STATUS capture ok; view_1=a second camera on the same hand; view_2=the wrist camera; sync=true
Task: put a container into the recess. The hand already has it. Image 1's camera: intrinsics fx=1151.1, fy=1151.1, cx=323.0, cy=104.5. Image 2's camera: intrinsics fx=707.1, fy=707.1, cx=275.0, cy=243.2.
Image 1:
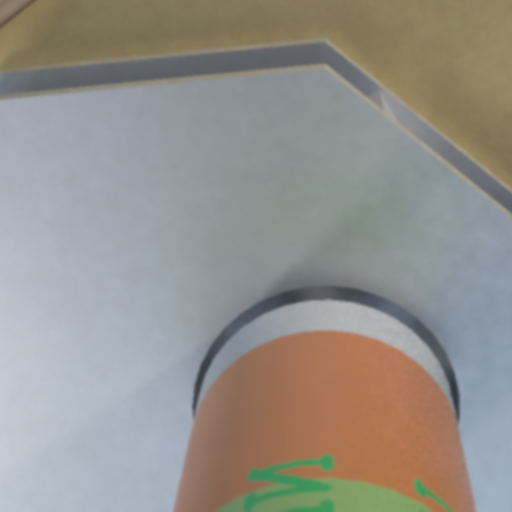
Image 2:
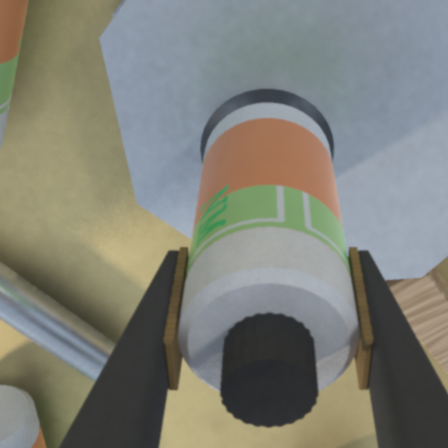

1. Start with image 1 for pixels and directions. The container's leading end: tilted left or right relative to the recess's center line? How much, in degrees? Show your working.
Leading end at [325, 411]
20 mm back along its center line: [325, 494]
If it were straight, that would be at [325, 494]
The difference has a component of 0.5 px left
At about 8.33 px/mm, that's 0.5 / 8.33 = 0.1 mm
Its tail end leans asin(0.1 / 20) = 0° that way
Final answer: 0°
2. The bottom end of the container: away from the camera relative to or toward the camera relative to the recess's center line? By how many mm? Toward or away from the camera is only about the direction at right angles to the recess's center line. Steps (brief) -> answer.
Image 1: leading end at [325, 411], recess at [326, 410]
Image 2: leading end at [267, 158], recess at [267, 151]
Let g be the gap along the axis, d the offset away from image 1's camera, and s the offset to the right in image 1
s ≈ -0.1 mm
In image 1 it looks 0.2 mm out along the axis: 0.48 g + 0.88 d = 0.2
In image 2 it looks 1.8 mm out along the axis: 0.46 g - 0.89 d - 0.01 s = 1.8
Solving: g = 2.1 mm, d = -0.9 mm
Final answer: Toward, 0.9 mm
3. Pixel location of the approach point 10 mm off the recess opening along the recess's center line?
[326, 448]
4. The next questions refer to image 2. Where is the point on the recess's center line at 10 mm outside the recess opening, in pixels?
[267, 169]
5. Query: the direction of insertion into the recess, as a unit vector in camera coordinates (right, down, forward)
[-0.01, -0.57, 0.82]
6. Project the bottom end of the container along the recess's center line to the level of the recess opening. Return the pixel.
[267, 154]
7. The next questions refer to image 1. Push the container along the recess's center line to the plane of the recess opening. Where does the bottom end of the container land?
[325, 404]
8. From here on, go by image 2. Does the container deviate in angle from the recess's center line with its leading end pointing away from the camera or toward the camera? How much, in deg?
0°
